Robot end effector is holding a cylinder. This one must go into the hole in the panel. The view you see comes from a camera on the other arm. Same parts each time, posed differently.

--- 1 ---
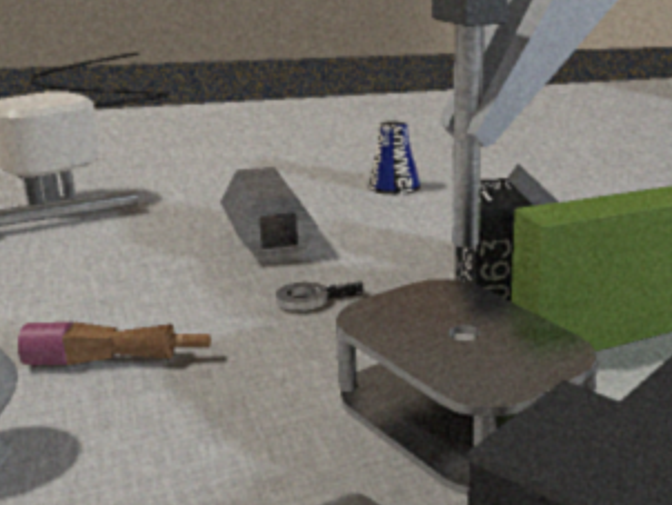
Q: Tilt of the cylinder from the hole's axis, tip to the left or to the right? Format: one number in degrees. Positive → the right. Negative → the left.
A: 0

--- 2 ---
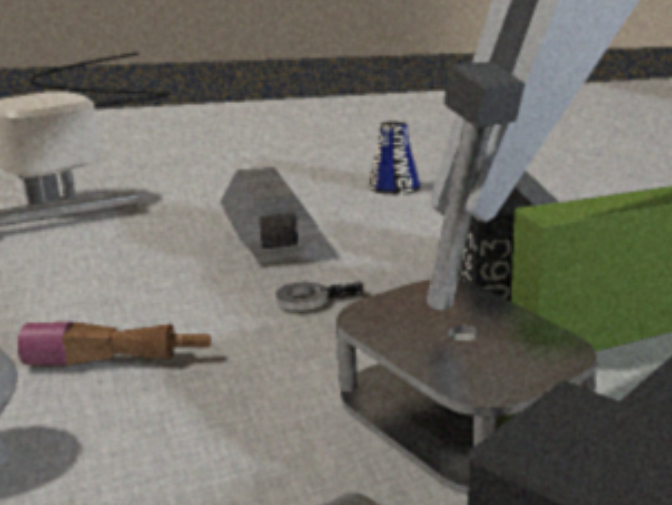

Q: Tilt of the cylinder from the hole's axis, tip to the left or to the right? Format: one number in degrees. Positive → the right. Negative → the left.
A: -10

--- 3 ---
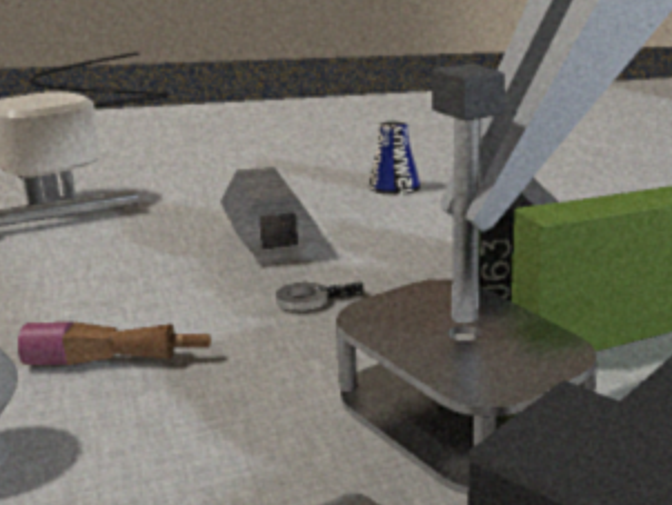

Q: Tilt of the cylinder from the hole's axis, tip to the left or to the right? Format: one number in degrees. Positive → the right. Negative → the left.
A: 0

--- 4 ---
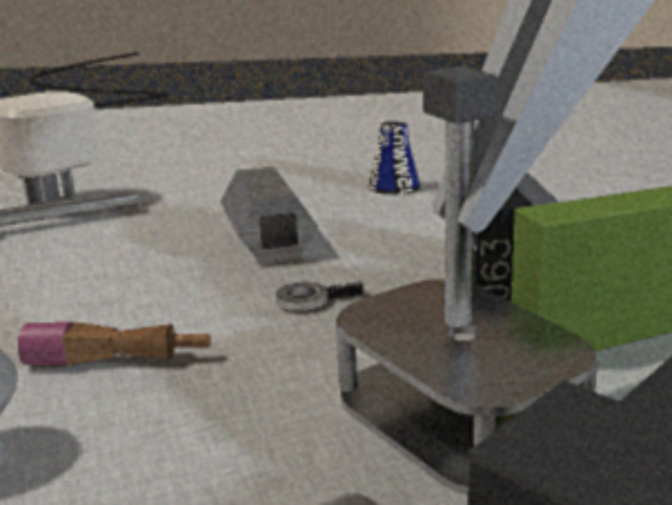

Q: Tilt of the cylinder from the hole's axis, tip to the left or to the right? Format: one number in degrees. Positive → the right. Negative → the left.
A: 0

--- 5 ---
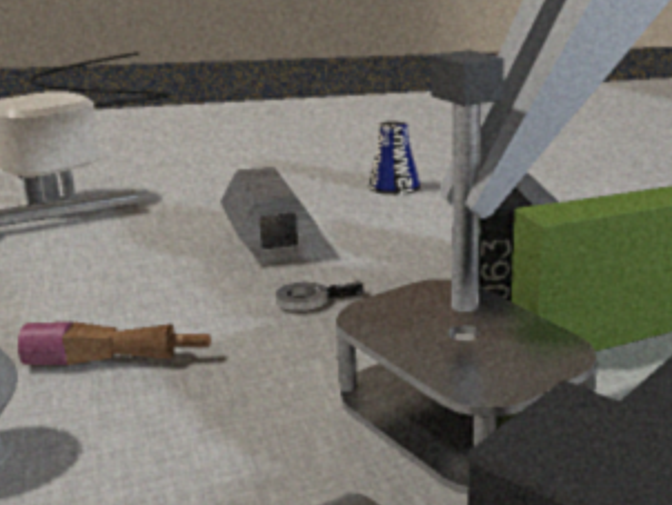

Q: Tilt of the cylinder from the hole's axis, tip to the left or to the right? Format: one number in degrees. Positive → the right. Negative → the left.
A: 0

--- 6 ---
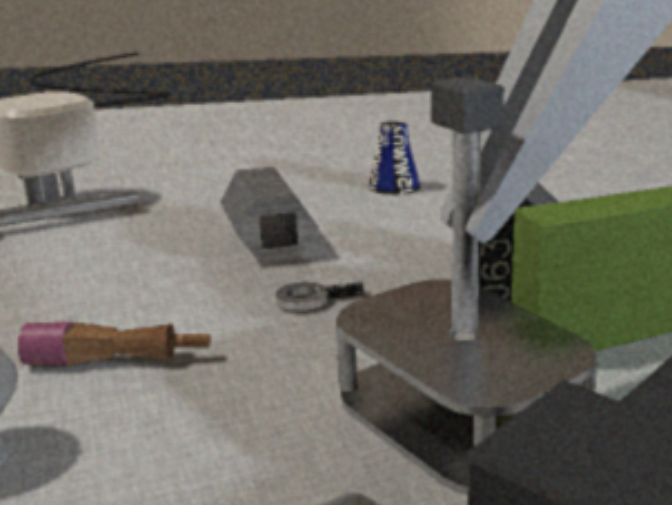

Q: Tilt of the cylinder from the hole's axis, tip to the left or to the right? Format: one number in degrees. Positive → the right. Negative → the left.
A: 0
